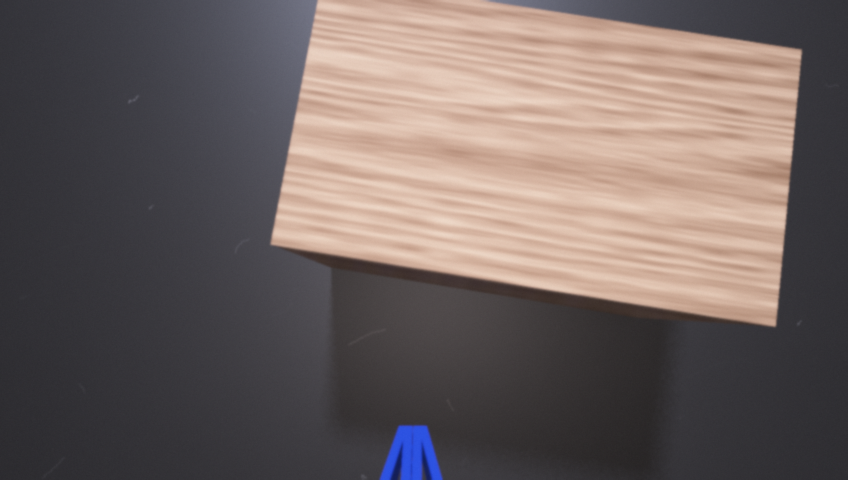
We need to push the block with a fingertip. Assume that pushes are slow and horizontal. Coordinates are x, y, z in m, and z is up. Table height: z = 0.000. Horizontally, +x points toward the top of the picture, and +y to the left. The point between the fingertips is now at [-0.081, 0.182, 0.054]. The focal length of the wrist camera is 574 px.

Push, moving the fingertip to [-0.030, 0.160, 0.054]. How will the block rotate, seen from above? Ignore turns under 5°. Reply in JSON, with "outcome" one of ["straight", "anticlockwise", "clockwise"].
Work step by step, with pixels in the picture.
The push goes from [412, 435] to [500, 225].
In the picture, it goes mostly up.
The center of mass is at [513, 183]. Projected to the push's height, it's at [522, 170].
The push's line passes through the center of mass.
Pushing up, through the center of mass, slides it with almost no turn.
Answer: {"outcome": "straight"}

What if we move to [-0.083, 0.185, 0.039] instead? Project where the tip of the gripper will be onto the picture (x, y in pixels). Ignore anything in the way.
[404, 431]

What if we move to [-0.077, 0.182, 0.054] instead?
[412, 417]

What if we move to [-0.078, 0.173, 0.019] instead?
[444, 400]

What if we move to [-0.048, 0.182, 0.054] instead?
[413, 296]

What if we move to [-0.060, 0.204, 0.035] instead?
[336, 340]
